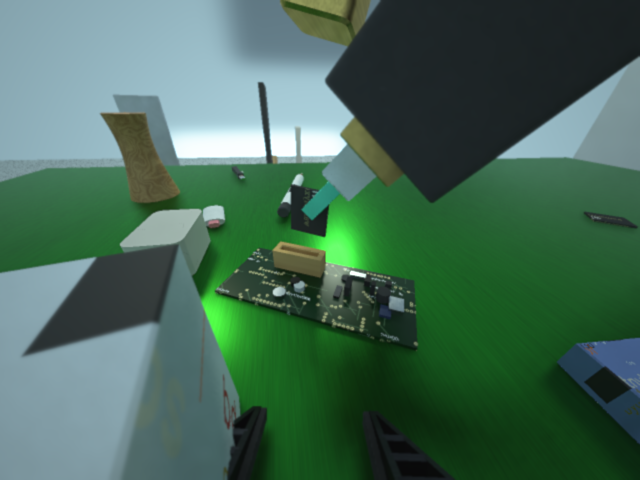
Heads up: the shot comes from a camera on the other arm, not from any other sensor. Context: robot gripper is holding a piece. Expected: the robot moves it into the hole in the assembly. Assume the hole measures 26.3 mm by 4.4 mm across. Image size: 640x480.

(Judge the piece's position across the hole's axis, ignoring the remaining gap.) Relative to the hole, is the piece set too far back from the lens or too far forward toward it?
Too far back from the lens, 7.5 mm.
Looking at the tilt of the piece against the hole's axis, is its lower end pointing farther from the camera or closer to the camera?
Farther
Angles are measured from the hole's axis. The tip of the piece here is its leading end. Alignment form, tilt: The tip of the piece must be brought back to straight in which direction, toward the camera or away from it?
The tip must be brought back 8° toward the camera.
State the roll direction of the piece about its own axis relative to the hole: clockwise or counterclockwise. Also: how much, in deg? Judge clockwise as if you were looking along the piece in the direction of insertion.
Counterclockwise, 1°
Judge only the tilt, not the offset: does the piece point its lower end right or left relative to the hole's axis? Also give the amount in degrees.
Left, 2°
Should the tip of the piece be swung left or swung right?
It should be swung right.
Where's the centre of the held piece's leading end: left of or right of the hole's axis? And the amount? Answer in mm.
Right, 6.2 mm
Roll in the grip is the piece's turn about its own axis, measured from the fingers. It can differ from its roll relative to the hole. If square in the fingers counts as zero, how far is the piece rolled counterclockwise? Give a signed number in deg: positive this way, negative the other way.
0
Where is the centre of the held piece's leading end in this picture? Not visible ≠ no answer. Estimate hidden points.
(308, 232)
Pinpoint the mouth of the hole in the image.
(299, 250)
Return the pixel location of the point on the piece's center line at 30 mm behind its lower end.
(310, 191)
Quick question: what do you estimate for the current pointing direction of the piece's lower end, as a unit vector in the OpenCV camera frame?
[-0.07, 0.76, 0.65]
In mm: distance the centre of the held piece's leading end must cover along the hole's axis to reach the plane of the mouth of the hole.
9.2 mm
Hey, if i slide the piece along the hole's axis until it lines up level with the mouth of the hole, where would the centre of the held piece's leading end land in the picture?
(308, 244)
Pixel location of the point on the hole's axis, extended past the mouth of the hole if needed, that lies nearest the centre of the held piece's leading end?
(298, 238)
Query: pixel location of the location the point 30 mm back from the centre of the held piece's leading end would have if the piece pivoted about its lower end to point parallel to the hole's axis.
(307, 188)
